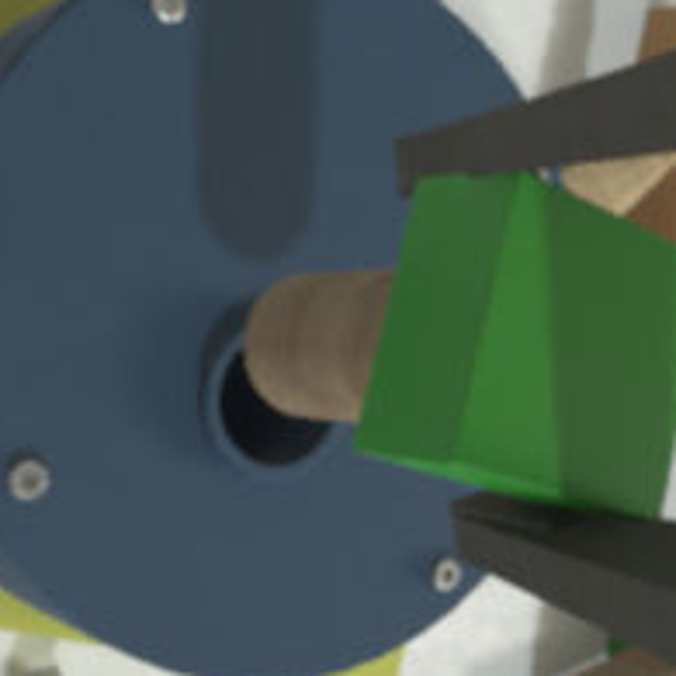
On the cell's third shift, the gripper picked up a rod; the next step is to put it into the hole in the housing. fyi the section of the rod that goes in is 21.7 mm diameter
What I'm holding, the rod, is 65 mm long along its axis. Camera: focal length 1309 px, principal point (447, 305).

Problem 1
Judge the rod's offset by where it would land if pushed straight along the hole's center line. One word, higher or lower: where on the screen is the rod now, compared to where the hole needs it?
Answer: higher

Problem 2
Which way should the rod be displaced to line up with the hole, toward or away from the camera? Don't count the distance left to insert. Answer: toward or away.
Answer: away

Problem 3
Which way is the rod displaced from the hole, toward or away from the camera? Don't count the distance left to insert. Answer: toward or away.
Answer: toward

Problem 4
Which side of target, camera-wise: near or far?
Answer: Near.
